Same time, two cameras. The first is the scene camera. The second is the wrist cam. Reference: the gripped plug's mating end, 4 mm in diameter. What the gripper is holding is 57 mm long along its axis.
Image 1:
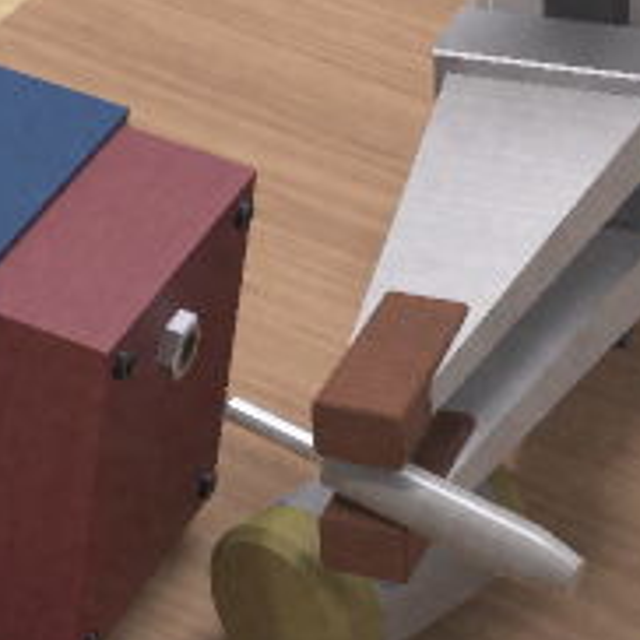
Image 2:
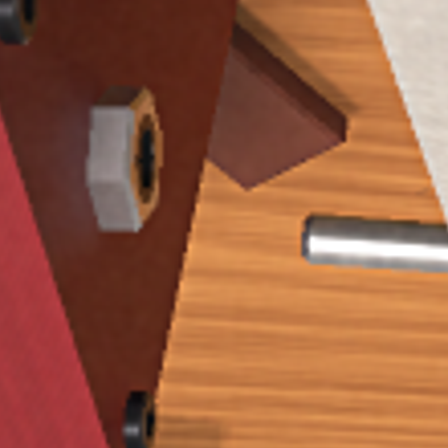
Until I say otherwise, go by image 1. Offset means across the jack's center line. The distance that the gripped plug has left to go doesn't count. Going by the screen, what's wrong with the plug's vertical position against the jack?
It's low
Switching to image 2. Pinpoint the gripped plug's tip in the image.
[302, 238]
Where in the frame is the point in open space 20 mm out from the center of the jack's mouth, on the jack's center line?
[414, 165]
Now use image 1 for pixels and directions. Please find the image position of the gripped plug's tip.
[228, 405]
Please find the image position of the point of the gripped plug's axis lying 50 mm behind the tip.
[531, 556]
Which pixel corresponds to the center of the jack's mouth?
[188, 349]
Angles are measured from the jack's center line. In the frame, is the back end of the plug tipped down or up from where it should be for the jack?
down
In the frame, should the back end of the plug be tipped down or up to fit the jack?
up
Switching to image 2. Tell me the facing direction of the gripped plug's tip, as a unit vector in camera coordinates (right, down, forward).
[-0.99, -0.07, -0.12]
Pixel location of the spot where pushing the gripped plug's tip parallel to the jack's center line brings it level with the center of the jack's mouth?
[166, 234]
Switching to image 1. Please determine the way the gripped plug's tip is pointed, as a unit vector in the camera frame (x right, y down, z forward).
[-0.78, -0.37, 0.51]
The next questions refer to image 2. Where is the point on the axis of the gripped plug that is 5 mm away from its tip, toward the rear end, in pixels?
[367, 242]
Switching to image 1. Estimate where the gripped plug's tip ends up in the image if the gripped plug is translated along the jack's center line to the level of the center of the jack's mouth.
[163, 381]
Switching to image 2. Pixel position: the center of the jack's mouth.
[146, 158]
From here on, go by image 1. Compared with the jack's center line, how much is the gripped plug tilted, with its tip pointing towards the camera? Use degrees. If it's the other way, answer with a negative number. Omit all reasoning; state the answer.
-4
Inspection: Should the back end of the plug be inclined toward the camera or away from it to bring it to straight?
The back end should be inclined 4° away from the camera.
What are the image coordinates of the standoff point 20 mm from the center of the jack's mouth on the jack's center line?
[309, 393]
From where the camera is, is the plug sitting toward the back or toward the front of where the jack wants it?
front
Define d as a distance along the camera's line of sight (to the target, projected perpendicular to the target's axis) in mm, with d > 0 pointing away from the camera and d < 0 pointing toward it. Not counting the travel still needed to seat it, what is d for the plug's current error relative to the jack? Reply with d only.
-7
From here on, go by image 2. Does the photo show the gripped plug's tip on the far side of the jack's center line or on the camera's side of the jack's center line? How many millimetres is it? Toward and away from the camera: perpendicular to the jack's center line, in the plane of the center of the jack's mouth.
Far side, 7 mm
